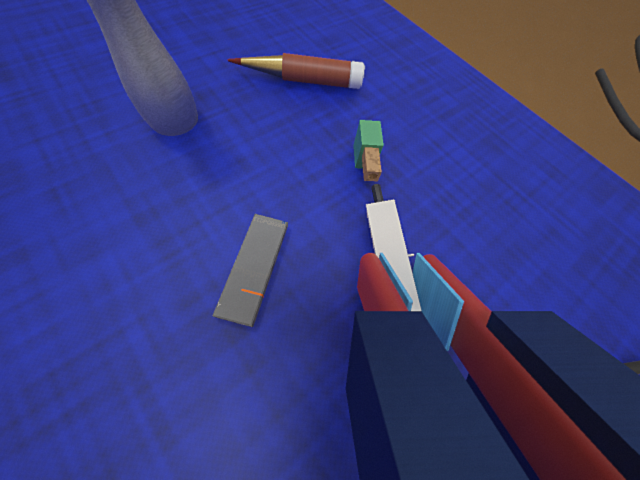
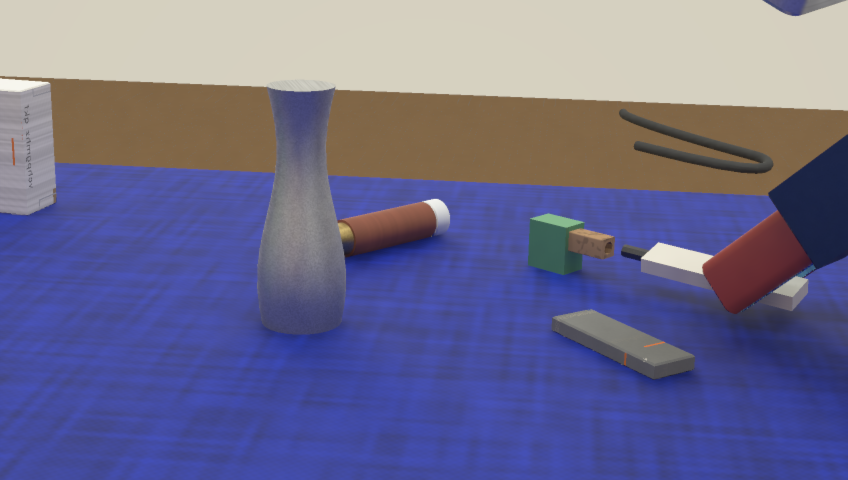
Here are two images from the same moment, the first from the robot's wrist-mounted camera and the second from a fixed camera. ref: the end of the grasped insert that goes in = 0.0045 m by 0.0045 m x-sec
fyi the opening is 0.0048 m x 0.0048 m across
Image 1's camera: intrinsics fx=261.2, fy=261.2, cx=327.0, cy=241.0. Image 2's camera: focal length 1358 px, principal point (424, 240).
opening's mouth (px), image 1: (372, 176)
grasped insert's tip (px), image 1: (375, 186)
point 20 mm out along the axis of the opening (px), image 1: (375, 209)
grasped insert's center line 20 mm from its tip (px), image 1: (383, 220)
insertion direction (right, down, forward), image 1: [-0.01, -0.91, 0.40]
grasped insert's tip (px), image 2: (623, 250)
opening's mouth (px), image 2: (608, 248)
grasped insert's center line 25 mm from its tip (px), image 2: (683, 265)
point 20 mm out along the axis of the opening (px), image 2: (652, 259)
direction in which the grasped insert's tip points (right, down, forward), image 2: [-0.80, -0.22, 0.56]
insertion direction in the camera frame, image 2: [-0.73, -0.21, 0.65]
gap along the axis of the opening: 0.6 cm
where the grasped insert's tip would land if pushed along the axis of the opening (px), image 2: (610, 246)
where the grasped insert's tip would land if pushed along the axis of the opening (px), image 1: (374, 176)
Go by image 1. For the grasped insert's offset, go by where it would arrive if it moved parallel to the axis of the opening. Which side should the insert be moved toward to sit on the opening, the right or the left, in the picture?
left
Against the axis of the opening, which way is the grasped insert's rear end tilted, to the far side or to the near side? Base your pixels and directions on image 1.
far side
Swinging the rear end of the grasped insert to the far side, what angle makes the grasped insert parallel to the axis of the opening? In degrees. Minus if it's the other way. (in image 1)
-4
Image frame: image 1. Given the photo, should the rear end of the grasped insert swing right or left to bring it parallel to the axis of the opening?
left
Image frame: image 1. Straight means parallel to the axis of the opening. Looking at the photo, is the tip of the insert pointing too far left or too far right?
It's pointing too far left.
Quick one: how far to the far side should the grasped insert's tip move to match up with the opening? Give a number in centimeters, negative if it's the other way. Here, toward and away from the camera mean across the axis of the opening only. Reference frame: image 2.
-0.1
